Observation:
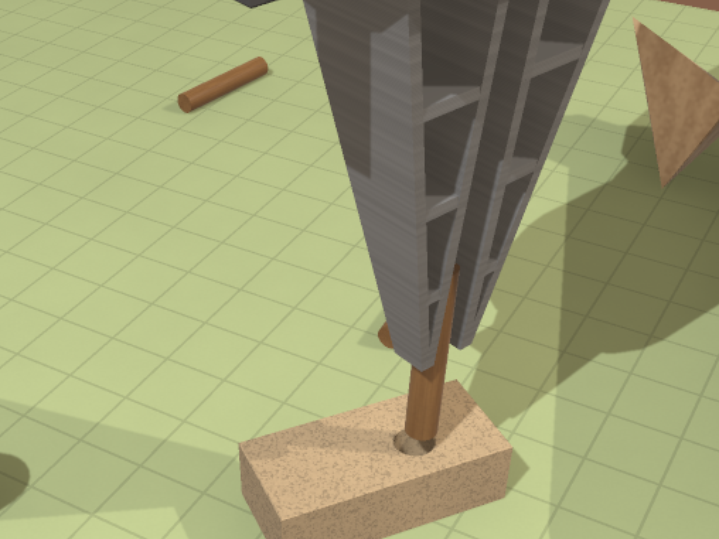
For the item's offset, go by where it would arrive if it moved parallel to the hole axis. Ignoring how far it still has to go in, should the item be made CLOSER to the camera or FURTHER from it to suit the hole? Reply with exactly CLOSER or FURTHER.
FURTHER

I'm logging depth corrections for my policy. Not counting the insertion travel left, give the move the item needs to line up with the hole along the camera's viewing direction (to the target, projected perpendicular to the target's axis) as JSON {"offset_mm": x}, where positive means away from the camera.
{"offset_mm": 1.1}

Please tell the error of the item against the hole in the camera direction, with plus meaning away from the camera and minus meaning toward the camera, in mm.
-1.1 mm

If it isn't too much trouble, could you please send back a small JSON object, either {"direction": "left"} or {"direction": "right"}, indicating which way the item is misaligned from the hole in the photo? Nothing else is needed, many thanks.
{"direction": "right"}
